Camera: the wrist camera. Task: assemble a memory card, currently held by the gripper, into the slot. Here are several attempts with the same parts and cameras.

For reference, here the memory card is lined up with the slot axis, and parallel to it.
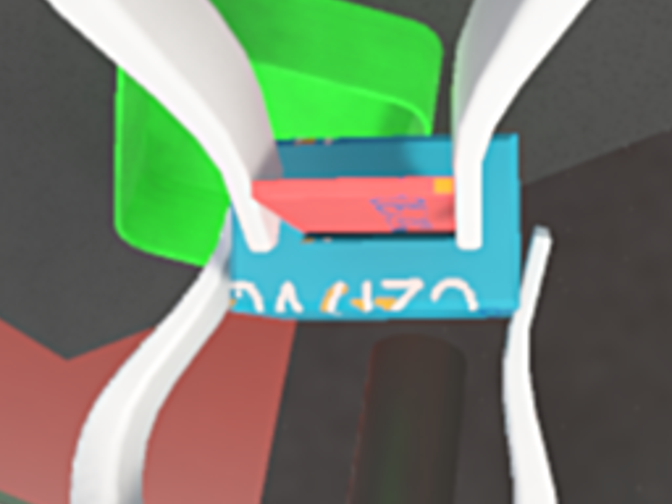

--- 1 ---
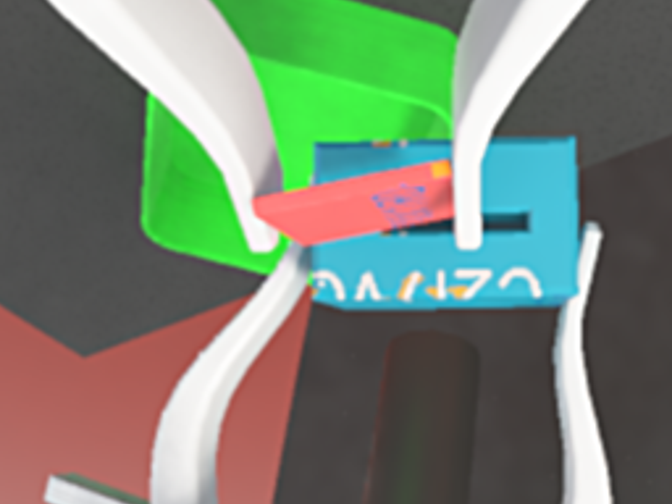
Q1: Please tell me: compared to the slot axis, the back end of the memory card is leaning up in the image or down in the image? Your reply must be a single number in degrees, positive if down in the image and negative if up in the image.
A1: 0

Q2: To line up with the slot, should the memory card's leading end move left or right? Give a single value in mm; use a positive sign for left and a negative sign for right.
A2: -10.7

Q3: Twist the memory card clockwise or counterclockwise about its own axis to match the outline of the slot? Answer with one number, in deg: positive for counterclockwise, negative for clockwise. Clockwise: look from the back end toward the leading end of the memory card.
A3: -10

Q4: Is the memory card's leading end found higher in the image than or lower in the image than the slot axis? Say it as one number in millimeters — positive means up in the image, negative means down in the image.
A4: -2.7

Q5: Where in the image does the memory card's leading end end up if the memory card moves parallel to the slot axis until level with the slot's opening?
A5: (391, 238)

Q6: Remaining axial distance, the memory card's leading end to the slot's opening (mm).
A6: Can't tell exactly from nearly end-on: probably 4 to 21 mm. A look from the side would help.

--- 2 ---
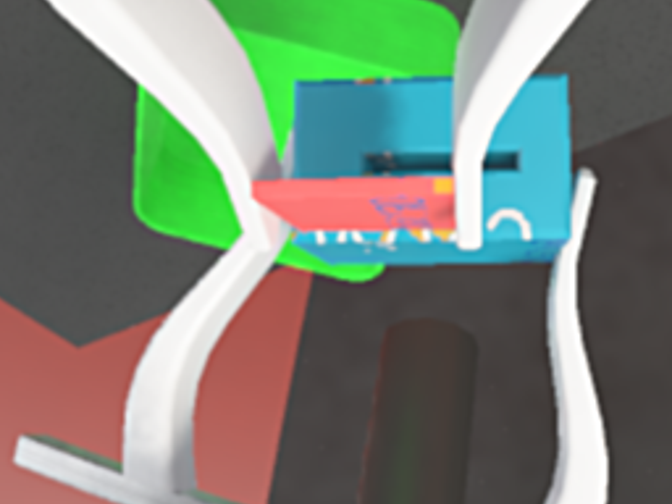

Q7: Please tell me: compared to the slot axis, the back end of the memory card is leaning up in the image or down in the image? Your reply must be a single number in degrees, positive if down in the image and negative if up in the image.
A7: 0

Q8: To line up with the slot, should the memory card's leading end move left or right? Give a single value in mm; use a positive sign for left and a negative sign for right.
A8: -8.7

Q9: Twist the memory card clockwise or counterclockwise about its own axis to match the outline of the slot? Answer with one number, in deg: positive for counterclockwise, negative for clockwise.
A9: 0

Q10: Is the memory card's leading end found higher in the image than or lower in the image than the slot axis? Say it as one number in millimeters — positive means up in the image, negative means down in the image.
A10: -11.5

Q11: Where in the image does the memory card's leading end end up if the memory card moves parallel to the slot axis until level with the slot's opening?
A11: (386, 231)

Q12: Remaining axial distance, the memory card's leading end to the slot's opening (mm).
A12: Can't tell exactly from nearly end-on: probably 0 to 12 mm. A look from the side would help.

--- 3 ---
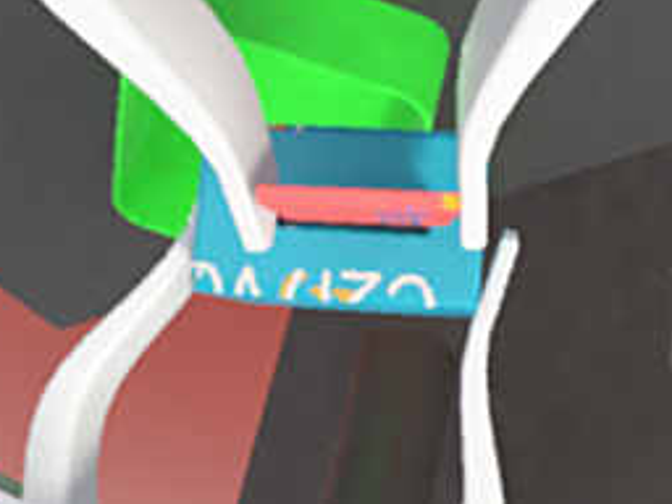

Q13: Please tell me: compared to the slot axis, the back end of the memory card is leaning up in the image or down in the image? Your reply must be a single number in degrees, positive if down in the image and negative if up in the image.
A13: 4

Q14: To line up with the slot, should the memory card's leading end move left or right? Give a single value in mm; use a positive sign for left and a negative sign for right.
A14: 3.6

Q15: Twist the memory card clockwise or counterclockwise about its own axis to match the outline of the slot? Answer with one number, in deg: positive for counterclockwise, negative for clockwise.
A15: -1

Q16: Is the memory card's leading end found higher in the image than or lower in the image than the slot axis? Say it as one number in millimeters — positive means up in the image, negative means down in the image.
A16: -0.1

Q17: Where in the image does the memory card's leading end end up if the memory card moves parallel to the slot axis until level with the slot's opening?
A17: (369, 218)

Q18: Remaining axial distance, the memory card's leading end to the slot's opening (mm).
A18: Can't tell exactly from nearly end-on: probably 0 to 5 mm. A look from the side would help.

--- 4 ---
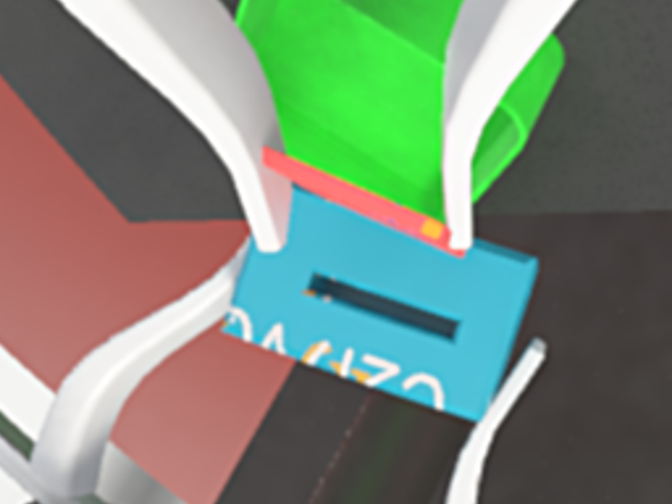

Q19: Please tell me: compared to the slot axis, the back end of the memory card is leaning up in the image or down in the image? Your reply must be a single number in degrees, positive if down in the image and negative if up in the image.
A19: 0

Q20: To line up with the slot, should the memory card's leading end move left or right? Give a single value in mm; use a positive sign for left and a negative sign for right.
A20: 3.1

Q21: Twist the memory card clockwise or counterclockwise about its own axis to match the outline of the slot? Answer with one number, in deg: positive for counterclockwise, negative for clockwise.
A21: 6

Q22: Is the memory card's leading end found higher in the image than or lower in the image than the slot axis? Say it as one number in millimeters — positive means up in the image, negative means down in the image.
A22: 12.8

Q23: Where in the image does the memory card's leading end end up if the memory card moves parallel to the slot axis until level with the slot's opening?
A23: (400, 225)

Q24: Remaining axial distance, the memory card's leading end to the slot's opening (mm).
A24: Can't tell exactly from nearly end-on: probably 0 to 11 mm. A look from the side would help.

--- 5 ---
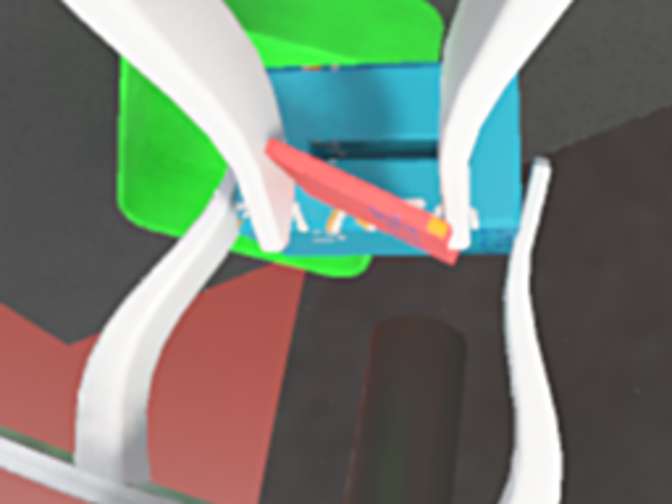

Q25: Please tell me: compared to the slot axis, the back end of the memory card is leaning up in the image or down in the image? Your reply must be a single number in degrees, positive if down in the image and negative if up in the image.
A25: 0

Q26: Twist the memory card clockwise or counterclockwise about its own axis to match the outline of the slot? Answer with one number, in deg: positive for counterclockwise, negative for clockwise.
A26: 26

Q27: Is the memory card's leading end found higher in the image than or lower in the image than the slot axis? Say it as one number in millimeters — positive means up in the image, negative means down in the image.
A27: -12.8

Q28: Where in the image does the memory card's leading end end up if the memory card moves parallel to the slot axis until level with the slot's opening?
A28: (387, 228)

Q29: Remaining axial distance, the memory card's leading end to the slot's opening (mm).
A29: Can't tell exactly from nearly end-on: probably 0 to 8 mm. A look from the side would help.
